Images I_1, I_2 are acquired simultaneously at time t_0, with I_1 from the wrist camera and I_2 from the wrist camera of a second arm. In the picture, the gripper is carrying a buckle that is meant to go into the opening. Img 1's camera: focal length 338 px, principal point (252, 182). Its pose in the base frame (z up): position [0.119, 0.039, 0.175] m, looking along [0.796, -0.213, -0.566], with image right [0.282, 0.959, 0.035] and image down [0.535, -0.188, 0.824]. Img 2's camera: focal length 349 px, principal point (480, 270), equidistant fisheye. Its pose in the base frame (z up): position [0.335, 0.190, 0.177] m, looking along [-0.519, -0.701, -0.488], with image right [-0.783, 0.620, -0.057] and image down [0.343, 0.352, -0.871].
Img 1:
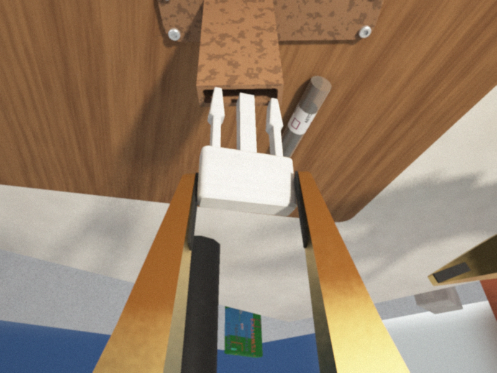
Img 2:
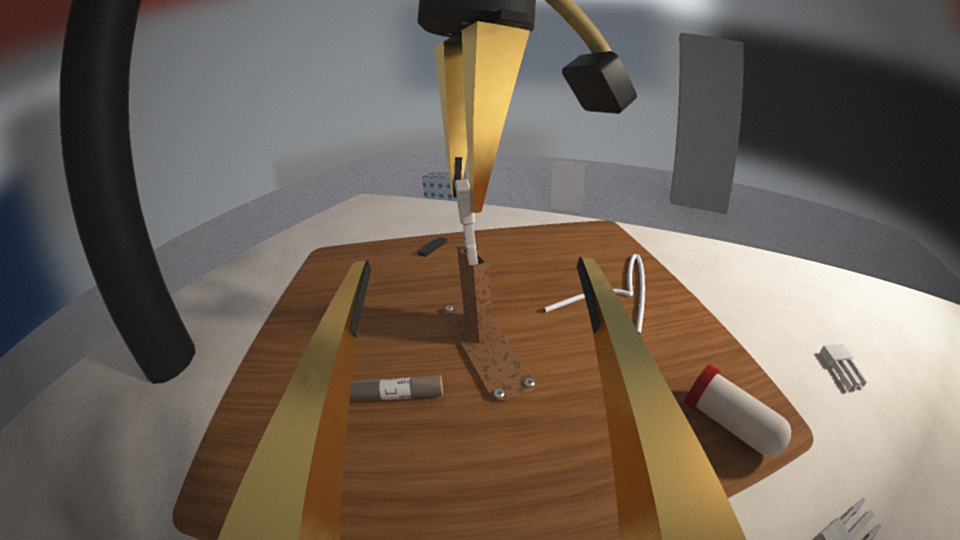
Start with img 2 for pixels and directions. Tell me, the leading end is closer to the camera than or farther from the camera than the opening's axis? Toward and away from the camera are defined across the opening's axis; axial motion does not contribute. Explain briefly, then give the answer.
Img 2: leading end at (471, 255), opening at (472, 254)
Img 1: leading end at (245, 98), opening at (240, 95)
Let g be the gap along the axis, d the offset away from img 2's camera, and s the offset to the right in img 2
s ≈ -0.6 mm
In img 2 it looks -0.7 mm out along the axis: 0.89 g + 0.45 d = -0.7
In img 1 it looks 1.9 mm across the axis (right is positive): -0.95 d + 0.31 s = 1.9
Solving: g = 0.3 mm, d = -2.2 mm
=> closer
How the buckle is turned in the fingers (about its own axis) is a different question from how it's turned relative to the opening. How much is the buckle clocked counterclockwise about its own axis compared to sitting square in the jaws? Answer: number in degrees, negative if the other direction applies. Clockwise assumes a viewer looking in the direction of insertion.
-16
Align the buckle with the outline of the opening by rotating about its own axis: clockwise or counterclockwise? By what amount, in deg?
counterclockwise, 15 deg
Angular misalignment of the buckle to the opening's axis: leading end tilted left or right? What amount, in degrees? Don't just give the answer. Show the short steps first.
Leading end at (471, 255)
50 mm back along its center line: (462, 186)
If it were straight, that would be at (466, 185)
The difference has a component of 3.8 px left
At about 1.57 px/mm, that's 3.8 / 1.57 = 2.4 mm
Its rear end leans asin(2.4 / 50) = 3° that way, so its leading end points right
=> right, 3 deg
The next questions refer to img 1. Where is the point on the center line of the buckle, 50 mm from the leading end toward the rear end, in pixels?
(247, 206)
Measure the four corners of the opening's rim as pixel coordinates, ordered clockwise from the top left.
(202, 89), (278, 88), (277, 101), (204, 103)
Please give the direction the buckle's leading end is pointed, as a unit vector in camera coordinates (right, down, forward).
[-0.03, -0.85, 0.53]
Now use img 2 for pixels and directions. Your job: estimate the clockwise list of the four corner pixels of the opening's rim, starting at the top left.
(460, 247), (469, 245), (485, 262), (475, 265)
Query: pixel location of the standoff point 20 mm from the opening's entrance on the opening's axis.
(470, 228)
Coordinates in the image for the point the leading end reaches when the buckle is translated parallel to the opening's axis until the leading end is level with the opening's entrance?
(471, 256)
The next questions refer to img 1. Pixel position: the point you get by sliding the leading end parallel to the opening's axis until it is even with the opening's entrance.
(245, 98)
